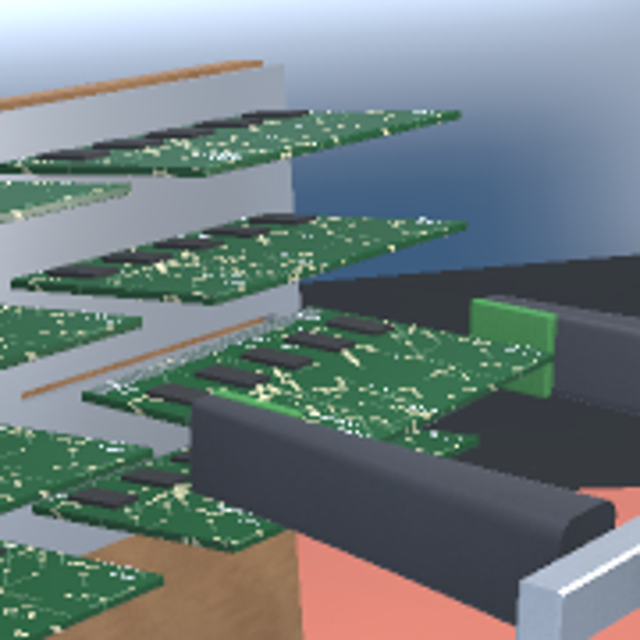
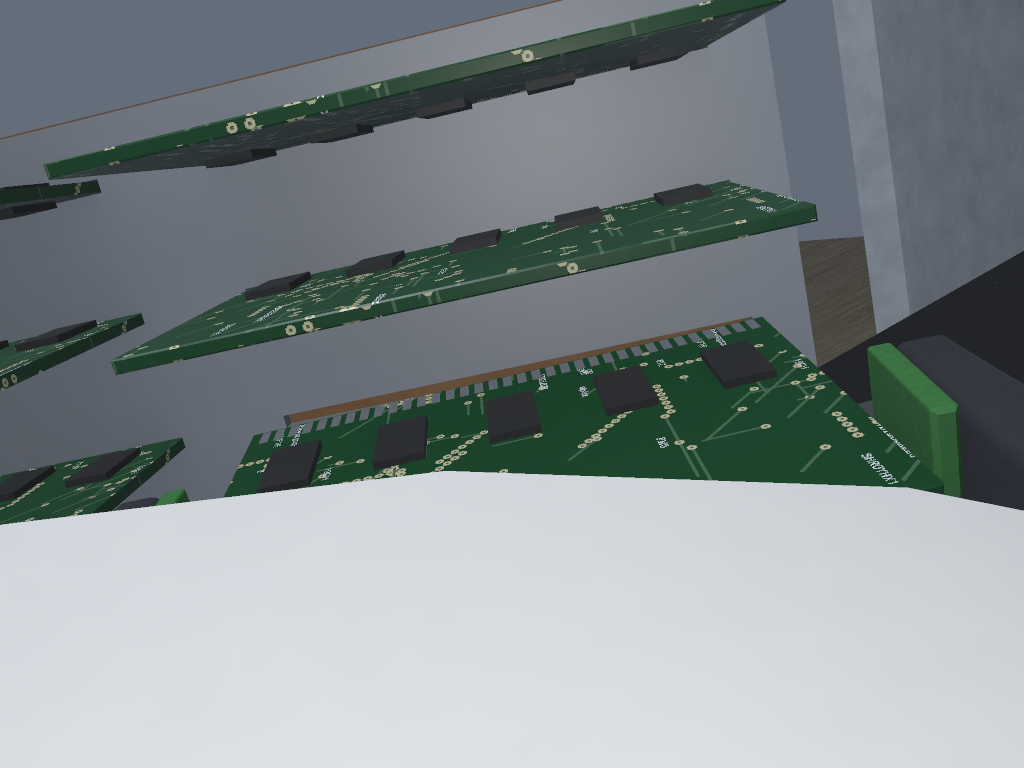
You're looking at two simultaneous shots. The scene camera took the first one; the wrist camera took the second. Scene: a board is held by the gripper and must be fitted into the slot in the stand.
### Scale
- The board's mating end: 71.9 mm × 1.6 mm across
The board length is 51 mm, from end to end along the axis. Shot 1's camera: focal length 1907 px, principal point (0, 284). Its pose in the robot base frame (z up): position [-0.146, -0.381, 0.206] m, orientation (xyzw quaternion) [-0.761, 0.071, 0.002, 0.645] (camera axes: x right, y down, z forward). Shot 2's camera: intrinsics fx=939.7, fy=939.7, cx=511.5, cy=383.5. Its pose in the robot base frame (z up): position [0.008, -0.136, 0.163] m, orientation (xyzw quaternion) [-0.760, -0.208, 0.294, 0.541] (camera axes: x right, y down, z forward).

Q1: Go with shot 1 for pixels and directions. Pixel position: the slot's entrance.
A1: (157, 355)

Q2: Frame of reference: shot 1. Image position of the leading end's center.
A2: (204, 350)

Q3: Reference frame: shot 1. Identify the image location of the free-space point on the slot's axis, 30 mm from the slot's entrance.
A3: (286, 369)

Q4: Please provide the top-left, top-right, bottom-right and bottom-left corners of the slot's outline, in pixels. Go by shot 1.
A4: (25, 391), (272, 313), (273, 323), (26, 402)

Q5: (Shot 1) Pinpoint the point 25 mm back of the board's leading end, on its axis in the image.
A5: (322, 375)

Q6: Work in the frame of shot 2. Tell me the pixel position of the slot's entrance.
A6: (513, 373)

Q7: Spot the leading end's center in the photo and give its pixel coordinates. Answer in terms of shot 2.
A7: (507, 381)

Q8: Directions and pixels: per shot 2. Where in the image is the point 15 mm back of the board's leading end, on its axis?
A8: (514, 423)

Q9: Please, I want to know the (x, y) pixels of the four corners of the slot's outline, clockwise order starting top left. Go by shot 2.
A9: (290, 414), (745, 318), (747, 331), (293, 426)

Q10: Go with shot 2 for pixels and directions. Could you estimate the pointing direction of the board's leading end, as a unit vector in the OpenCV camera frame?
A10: [-0.06, -0.35, 0.94]

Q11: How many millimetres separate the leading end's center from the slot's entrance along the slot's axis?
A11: 11.5 mm

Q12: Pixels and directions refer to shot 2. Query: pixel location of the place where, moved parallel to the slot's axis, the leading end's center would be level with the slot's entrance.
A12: (510, 361)

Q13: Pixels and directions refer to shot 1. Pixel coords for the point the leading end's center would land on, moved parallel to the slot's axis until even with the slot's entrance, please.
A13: (156, 345)

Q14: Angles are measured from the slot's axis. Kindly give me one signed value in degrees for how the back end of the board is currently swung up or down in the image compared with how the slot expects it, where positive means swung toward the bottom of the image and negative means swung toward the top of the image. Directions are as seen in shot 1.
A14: +5.2°

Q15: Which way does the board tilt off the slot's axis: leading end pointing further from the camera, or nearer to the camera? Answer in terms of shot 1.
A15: Nearer

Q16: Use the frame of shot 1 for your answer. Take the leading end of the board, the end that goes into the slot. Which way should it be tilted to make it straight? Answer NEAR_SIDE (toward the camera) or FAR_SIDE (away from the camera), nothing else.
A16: FAR_SIDE

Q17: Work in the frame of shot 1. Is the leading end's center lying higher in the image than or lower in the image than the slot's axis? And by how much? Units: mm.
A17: 1.8 mm higher

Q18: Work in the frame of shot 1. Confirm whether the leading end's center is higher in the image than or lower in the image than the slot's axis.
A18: Higher

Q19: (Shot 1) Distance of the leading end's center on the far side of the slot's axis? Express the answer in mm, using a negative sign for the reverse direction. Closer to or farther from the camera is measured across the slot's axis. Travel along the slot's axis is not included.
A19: -0.5
